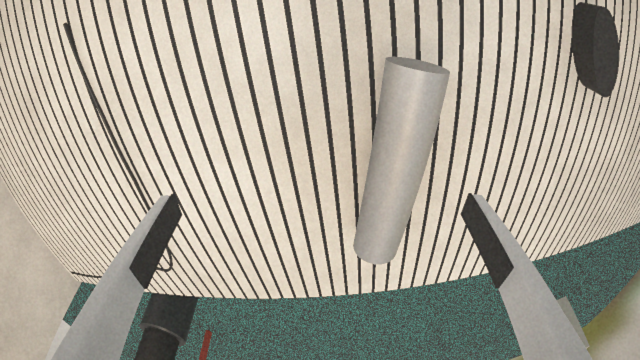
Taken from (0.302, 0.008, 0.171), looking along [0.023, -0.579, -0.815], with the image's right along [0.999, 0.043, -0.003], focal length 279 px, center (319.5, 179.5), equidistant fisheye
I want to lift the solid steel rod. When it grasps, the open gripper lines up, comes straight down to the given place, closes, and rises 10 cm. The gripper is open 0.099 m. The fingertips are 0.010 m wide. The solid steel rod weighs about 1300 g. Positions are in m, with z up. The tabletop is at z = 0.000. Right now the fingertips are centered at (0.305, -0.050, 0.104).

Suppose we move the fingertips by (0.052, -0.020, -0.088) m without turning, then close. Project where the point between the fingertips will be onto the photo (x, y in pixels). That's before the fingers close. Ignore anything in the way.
(400, 141)

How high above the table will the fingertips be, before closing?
0.016 m

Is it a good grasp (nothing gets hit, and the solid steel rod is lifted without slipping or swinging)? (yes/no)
no
